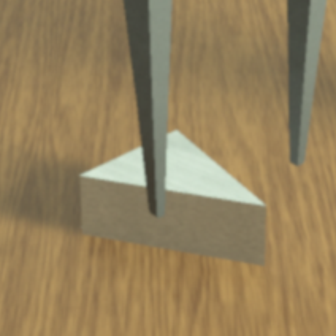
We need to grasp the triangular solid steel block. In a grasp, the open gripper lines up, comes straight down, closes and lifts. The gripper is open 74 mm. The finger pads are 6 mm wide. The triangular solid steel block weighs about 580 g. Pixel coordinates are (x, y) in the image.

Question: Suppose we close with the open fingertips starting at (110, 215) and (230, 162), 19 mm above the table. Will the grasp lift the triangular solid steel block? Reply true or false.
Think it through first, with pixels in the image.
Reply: Way in: clear.
The fingers overlap it by 11 mm from their tips.
Width at the pads: 46 mm
Once gripped, the pads press on it about 20° from head-on.
Weight: about 580 g
Center of mass: (173, 198), 2 mm horizontally from the middle of where it's gripped
The pads can hold that.
Answer: true
